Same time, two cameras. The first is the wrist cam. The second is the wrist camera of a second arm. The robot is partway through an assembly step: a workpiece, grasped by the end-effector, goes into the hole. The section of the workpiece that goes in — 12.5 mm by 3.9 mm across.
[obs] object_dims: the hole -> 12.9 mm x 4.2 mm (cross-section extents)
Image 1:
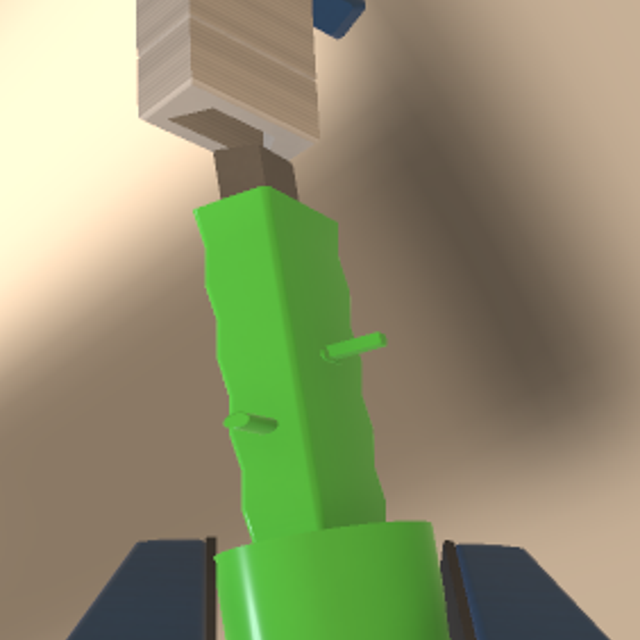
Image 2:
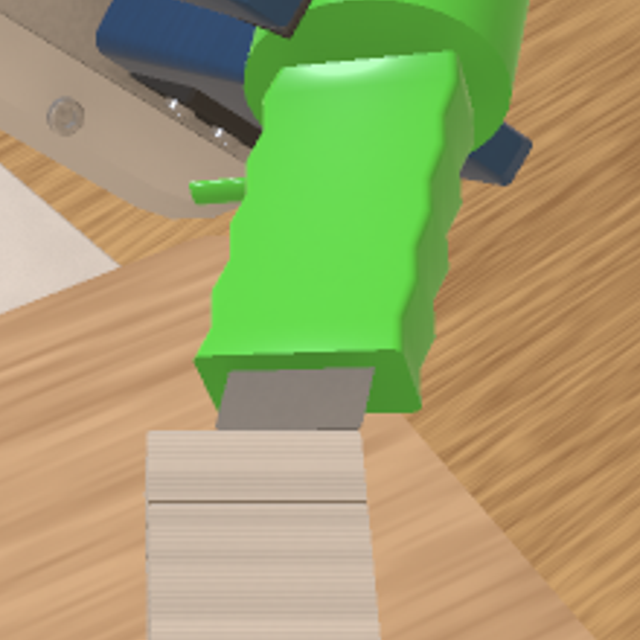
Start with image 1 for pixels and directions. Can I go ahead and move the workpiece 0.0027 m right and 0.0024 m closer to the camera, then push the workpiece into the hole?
Not yet. That move goes the wrong way. Swing the workpiece's tail end 7° left and 13° closer to the camera, pivoting on its tip. Turn it 20° counterclockwise, as seen from its tail end. Move the workpiece 0.0027 m left and 0.0024 m closer to the camera. Then push it straight in.
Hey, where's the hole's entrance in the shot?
(230, 132)
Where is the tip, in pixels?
(258, 158)
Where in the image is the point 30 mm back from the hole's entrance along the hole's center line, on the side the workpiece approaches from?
(241, 410)
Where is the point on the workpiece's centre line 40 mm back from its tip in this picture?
(323, 549)
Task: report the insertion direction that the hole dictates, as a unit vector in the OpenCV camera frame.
[-0.03, -0.96, 0.29]
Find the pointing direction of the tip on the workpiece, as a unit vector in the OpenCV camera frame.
[-0.16, -0.98, 0.08]
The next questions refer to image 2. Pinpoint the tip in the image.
(292, 444)
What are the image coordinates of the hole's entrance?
(250, 459)
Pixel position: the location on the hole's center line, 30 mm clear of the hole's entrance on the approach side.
(235, 192)
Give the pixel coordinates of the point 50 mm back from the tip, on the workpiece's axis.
(394, 6)
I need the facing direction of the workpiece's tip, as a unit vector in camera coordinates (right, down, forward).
[-0.24, 0.87, -0.44]
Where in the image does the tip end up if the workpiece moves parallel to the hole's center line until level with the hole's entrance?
(294, 460)
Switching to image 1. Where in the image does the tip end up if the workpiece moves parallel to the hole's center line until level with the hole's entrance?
(257, 144)
